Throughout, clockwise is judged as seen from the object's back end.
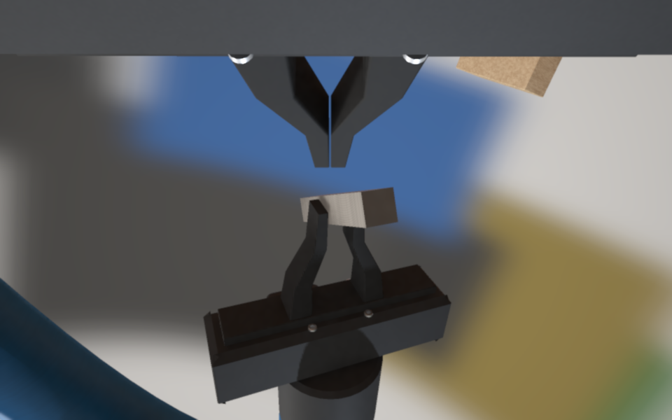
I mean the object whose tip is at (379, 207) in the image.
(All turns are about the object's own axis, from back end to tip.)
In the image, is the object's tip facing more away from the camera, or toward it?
toward
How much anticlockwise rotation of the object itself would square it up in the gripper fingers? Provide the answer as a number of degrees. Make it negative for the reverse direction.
0
